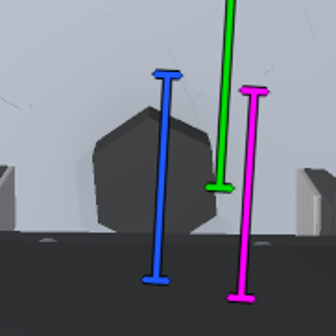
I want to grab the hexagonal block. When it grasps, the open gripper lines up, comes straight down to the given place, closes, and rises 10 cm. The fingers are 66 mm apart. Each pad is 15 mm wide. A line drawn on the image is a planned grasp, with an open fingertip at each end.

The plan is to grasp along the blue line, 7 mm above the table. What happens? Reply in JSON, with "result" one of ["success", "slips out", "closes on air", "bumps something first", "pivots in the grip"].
{"result": "success"}
